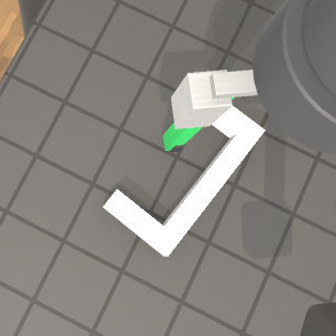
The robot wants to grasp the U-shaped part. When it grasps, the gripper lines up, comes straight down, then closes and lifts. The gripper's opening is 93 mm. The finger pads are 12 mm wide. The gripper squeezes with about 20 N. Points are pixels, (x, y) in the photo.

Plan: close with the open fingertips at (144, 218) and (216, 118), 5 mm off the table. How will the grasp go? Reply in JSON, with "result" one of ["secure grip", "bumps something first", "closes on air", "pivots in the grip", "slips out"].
{"result": "bumps something first"}
